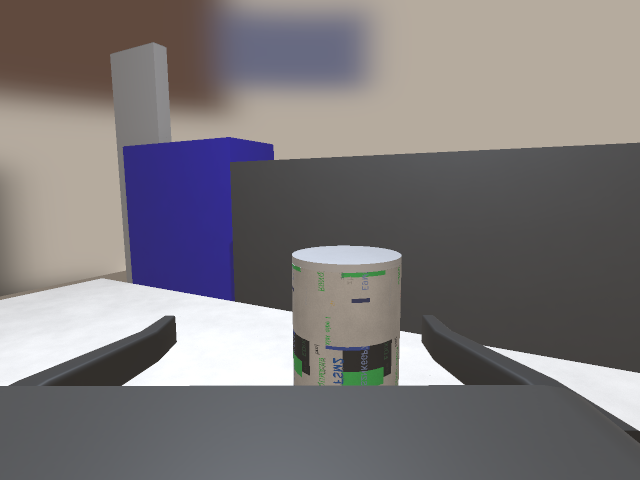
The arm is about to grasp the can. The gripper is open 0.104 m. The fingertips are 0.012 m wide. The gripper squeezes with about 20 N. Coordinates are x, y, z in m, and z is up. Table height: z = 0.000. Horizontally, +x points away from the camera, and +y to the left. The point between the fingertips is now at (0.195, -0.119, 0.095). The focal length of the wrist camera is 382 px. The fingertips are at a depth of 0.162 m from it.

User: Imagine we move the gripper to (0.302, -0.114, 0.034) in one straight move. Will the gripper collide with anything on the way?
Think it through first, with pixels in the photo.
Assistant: Path of the gripper's tip: (298, 329) to (300, 355)
Height above the table: 0.095 m to 0.034 m
After 0.083 m, a finger hits the can at (383, 341).
Answer: Yes
